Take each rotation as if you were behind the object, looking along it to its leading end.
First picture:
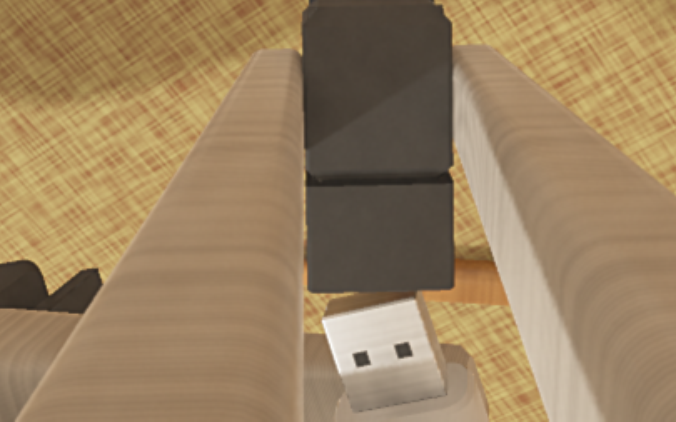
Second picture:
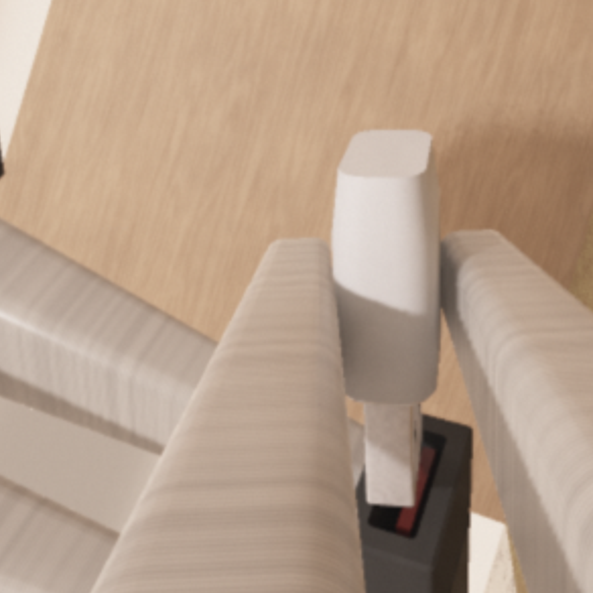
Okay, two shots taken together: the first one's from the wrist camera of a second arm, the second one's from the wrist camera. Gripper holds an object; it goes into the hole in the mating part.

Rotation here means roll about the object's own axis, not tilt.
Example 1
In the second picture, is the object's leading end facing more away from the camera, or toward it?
Away
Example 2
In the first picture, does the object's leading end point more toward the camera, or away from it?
Toward
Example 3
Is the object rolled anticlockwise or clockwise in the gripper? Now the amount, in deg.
Clockwise, 11 degrees
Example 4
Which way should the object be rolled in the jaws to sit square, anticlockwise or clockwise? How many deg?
Anticlockwise, 11 degrees
